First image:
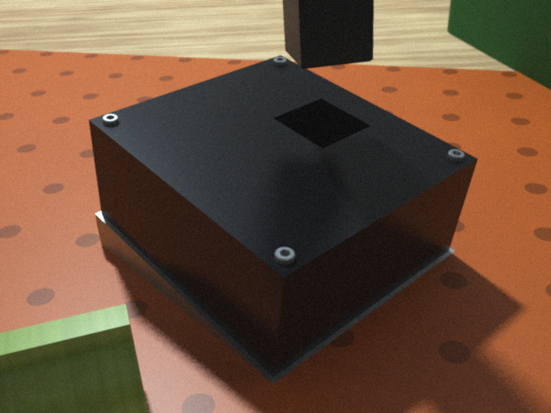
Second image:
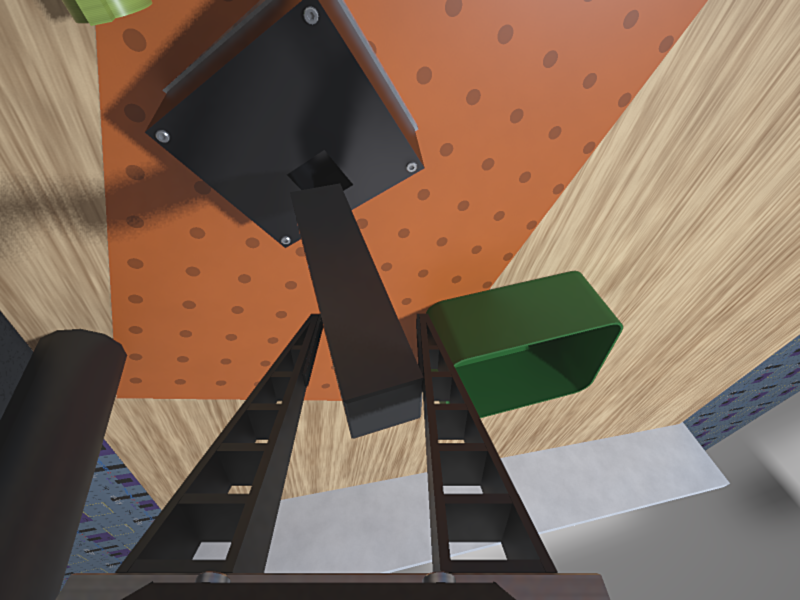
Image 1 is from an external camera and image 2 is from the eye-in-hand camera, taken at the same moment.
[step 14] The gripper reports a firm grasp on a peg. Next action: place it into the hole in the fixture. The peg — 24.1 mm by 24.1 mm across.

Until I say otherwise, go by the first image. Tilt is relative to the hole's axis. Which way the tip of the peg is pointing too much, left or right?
It points too much to the right.
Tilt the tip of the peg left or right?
Left
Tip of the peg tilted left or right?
Right
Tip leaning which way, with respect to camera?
Toward the camera.
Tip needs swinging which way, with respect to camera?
Away from the camera.
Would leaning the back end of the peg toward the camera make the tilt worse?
No
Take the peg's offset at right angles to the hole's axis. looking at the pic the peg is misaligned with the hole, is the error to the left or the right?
to the left
